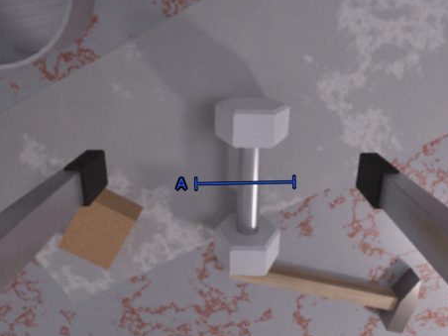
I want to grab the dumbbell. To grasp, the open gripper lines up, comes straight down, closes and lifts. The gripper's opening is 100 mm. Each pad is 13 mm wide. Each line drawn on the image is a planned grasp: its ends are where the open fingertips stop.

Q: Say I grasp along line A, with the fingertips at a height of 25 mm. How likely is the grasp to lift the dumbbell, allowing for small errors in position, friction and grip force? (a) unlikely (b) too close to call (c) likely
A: c
